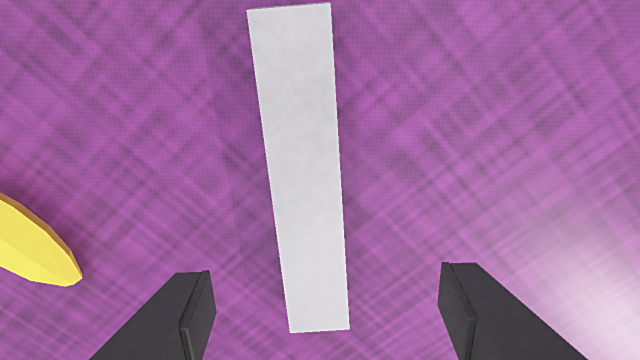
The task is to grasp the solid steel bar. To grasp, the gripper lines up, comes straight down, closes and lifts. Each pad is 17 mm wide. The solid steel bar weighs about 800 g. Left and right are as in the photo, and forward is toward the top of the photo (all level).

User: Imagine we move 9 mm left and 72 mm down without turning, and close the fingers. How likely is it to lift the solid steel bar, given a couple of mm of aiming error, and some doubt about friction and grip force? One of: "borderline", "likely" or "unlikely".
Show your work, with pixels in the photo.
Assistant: Open fingertips: (228, 193) and (379, 187)
Their height above the table: 8 mm
Way in: clear.
The fingers overlap it by 13 mm from their tips.
Width at the pads: 31 mm
Once gripped, the pads press on it head-on.
Weight: about 800 g
Center of mass: (307, 186), 3 mm horizontally from the middle of where it's gripped
The pads can hold that.
Answer: likely

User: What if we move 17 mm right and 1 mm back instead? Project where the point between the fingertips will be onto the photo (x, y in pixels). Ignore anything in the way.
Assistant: (376, 290)

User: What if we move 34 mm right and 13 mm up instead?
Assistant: (442, 314)

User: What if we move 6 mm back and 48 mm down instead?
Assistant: (323, 227)

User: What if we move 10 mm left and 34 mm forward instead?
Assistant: (292, 192)

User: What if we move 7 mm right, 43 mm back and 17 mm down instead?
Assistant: (341, 348)

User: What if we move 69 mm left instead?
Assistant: (112, 288)

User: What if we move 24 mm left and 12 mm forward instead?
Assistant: (249, 258)
